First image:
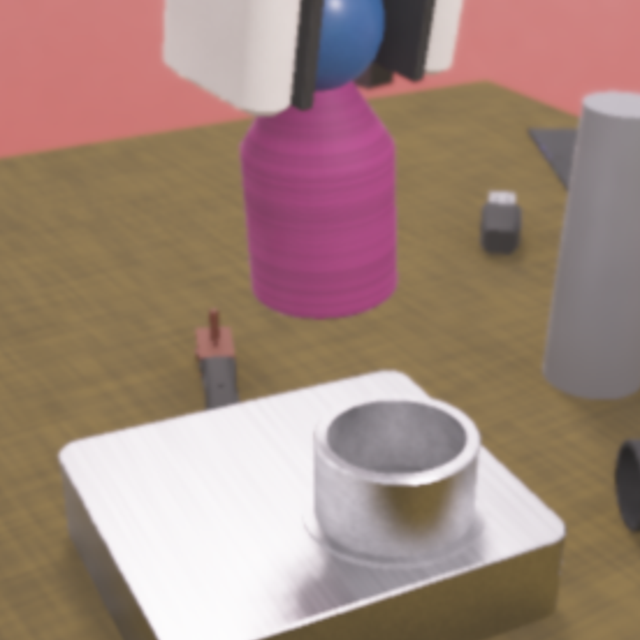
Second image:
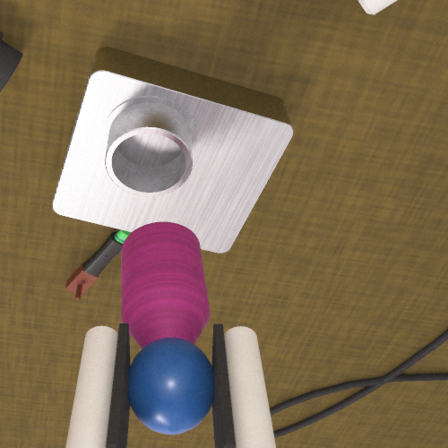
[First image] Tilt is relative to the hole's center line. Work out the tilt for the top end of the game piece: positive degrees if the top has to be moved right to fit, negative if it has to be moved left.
+3°
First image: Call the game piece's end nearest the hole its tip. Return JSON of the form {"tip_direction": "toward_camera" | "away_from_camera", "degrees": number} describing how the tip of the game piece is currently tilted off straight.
{"tip_direction": "away_from_camera", "degrees": 3}
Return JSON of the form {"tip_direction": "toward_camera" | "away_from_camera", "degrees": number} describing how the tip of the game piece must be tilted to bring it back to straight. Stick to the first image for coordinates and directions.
{"tip_direction": "toward_camera", "degrees": 3}
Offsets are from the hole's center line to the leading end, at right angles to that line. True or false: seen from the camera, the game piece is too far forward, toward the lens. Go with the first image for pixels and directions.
False
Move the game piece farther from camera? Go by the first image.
No
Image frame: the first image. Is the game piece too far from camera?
Yes
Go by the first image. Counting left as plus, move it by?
-12.7 mm
